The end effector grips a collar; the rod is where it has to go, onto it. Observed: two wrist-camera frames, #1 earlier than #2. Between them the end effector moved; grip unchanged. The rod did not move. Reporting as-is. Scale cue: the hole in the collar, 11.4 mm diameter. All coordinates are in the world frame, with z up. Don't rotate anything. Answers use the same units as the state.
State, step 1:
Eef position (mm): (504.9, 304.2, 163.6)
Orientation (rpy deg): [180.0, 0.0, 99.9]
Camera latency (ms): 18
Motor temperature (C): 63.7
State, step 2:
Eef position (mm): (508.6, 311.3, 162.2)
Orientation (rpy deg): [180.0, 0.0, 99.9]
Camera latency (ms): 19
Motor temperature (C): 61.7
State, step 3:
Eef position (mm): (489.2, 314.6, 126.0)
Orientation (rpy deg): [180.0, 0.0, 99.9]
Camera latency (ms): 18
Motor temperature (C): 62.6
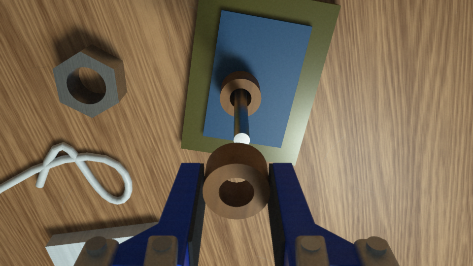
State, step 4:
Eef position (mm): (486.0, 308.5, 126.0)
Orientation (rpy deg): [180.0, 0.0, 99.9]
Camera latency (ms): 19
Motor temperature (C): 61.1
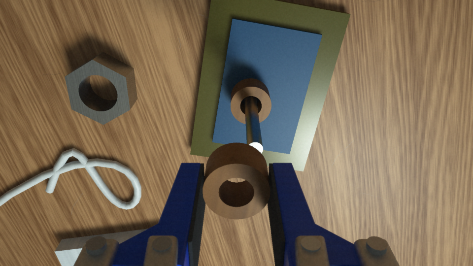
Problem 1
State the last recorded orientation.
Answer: [180.0, 0.0, 99.9]

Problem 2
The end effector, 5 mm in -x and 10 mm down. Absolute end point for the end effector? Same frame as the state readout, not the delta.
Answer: (481.0, 308.5, 116.0)
